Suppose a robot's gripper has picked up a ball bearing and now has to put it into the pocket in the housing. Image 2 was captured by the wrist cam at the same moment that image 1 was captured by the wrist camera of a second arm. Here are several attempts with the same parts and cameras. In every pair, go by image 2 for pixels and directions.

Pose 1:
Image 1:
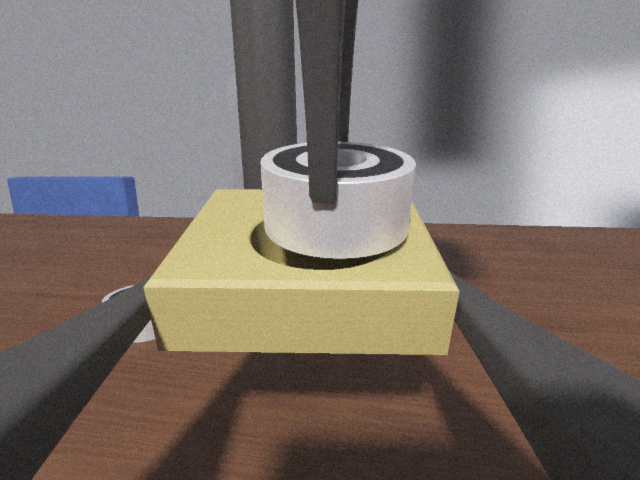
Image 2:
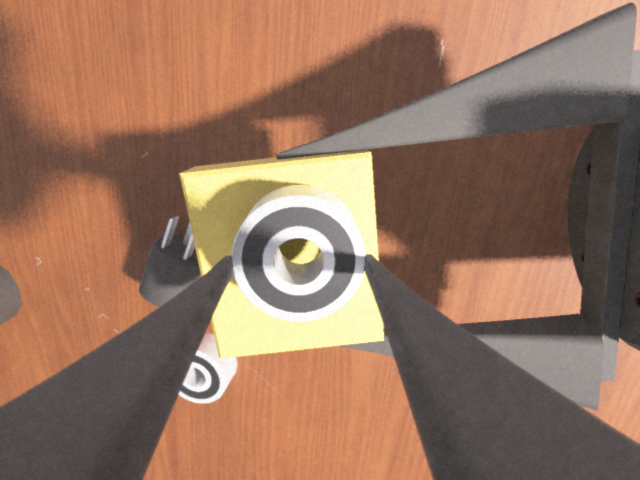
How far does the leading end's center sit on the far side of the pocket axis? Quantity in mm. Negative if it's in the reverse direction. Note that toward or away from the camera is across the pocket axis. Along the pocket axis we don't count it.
-3.8

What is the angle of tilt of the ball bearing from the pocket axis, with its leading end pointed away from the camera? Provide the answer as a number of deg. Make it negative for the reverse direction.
0

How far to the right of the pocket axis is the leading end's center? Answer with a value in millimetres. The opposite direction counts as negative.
-0.6

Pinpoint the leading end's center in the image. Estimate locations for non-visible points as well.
(300,242)

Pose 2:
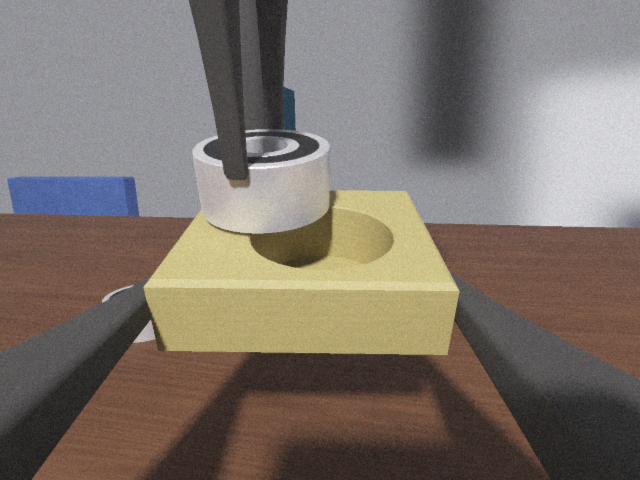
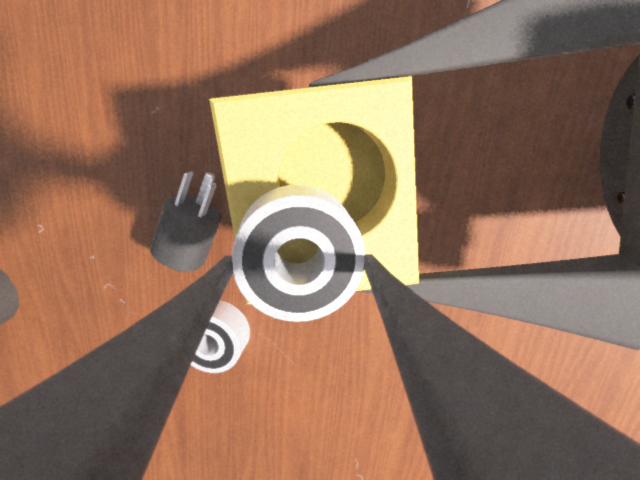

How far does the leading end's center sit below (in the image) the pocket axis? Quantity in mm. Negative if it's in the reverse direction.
+18.6

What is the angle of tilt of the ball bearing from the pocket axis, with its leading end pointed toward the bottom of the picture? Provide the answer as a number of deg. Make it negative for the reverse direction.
0

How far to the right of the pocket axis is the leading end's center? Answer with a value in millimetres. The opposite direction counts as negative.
-13.1

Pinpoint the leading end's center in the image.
(297,242)

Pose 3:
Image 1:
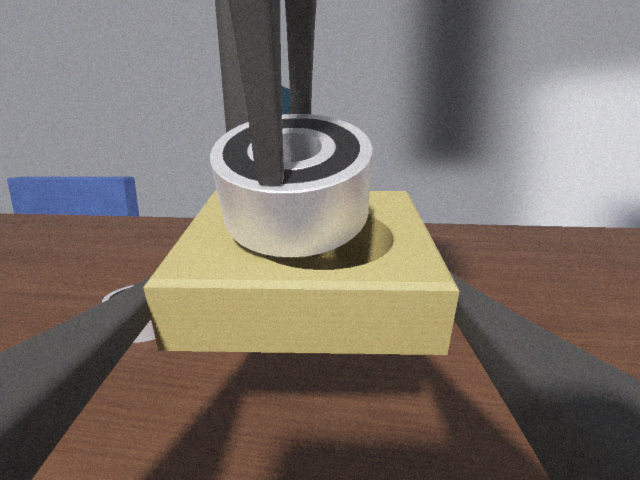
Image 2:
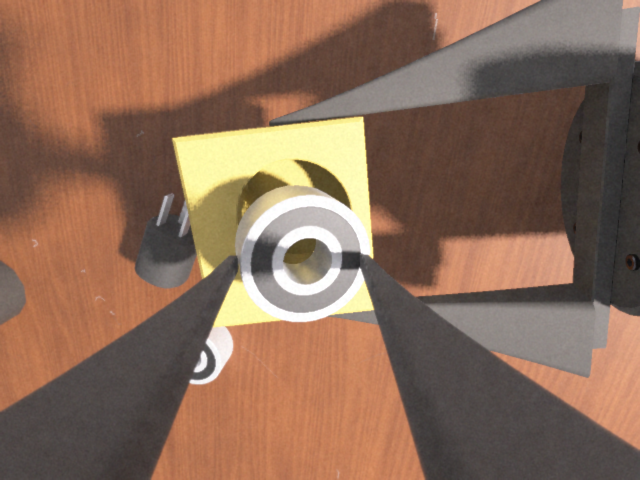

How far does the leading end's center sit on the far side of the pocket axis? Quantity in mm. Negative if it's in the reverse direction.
+6.8

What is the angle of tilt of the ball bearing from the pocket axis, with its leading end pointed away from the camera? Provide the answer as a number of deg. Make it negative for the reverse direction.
+2

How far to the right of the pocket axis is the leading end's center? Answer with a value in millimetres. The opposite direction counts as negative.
+1.1

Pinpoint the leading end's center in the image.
(294,243)

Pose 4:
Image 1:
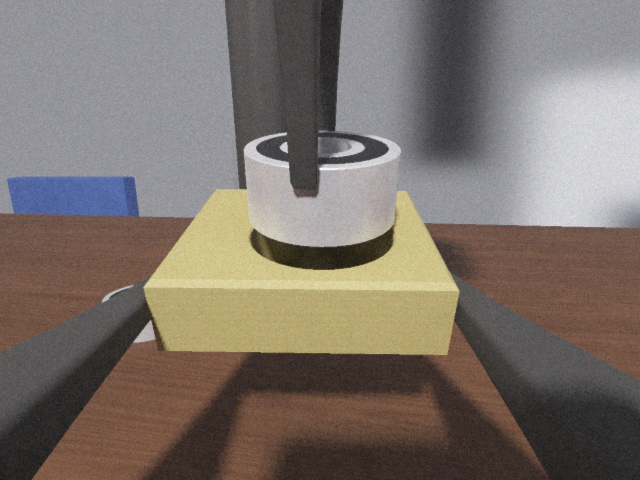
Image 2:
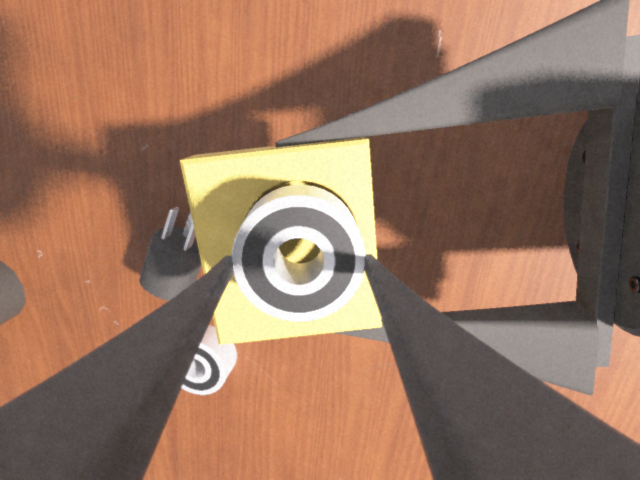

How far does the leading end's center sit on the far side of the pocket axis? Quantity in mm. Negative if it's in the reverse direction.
0.0

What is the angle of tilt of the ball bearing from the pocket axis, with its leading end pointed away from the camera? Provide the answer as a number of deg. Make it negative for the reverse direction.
0

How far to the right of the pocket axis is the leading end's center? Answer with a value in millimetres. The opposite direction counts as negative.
0.0

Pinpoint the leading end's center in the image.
(300,242)

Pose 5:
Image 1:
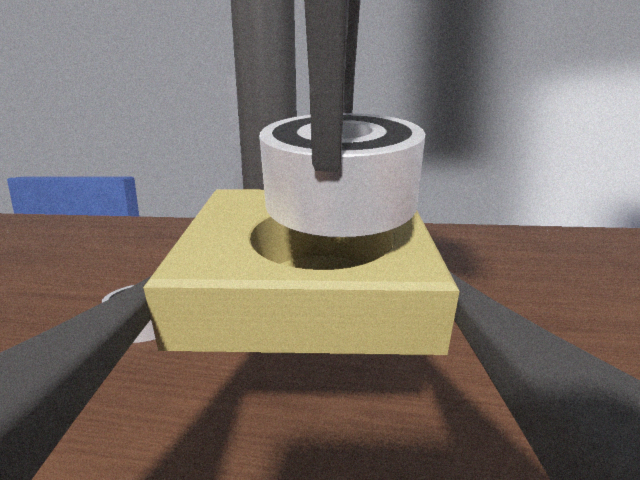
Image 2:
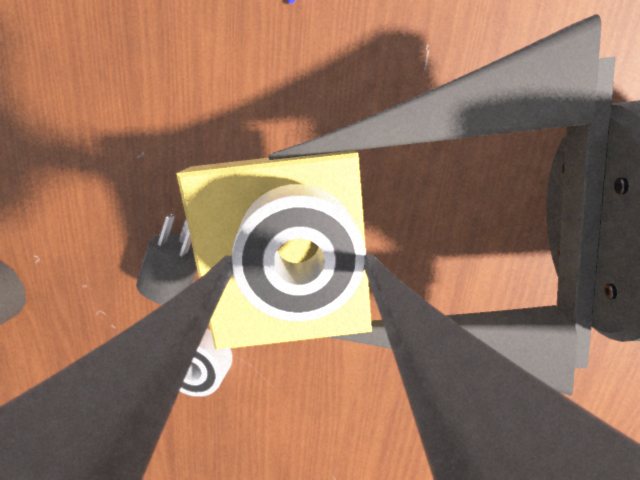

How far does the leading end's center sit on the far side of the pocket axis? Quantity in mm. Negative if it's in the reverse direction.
-5.2

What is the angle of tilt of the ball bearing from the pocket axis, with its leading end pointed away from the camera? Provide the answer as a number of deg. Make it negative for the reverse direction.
-1

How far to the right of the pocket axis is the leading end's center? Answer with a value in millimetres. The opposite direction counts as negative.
+1.3

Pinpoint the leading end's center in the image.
(297,242)
